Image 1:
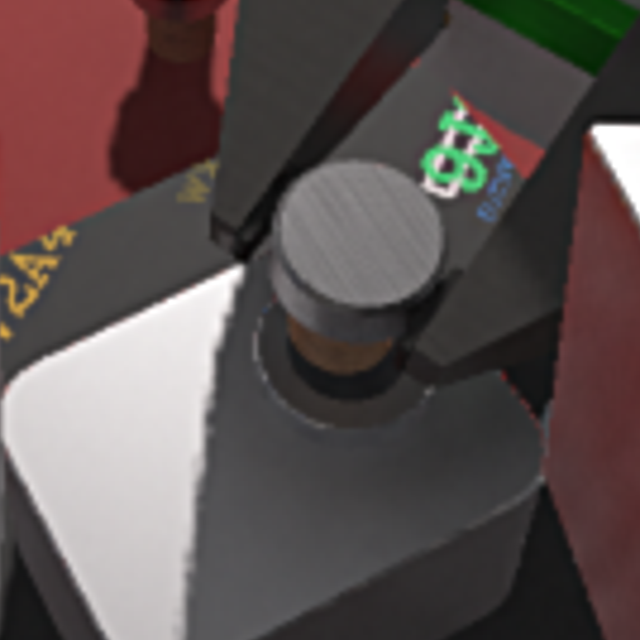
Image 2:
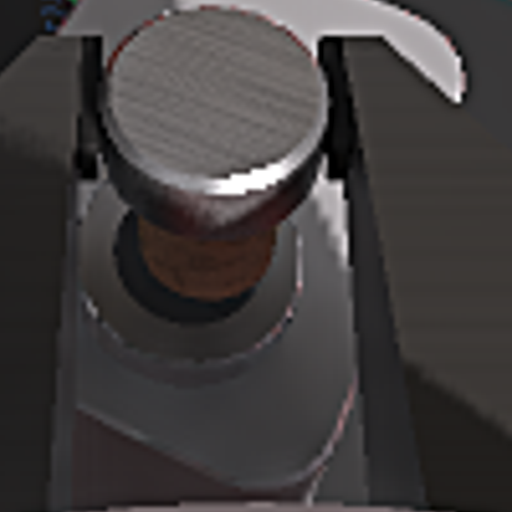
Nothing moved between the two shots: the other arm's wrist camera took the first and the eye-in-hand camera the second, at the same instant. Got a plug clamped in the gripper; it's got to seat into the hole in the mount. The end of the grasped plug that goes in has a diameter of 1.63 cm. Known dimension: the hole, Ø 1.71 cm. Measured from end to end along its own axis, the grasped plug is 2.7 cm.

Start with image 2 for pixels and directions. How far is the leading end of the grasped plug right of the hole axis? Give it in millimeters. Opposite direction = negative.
1.7
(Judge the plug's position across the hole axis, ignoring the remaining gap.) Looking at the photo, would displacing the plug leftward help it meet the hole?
Yes
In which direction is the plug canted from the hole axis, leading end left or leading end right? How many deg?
6 degrees right
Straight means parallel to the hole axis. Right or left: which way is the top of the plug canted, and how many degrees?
Left, 6 degrees
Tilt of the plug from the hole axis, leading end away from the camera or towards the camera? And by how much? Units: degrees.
2 degrees towards
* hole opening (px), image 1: (347,347)
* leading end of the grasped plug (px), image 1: (341,323)
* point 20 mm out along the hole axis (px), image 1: (355,270)
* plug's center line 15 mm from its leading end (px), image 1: (351,274)
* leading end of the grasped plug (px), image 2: (207,237)
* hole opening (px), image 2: (188,252)
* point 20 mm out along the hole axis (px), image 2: (209,158)
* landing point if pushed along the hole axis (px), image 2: (202,256)
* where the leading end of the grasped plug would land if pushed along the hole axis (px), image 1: (339,339)
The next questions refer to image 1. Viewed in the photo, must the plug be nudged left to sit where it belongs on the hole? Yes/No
No
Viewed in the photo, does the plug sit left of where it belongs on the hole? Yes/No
Yes
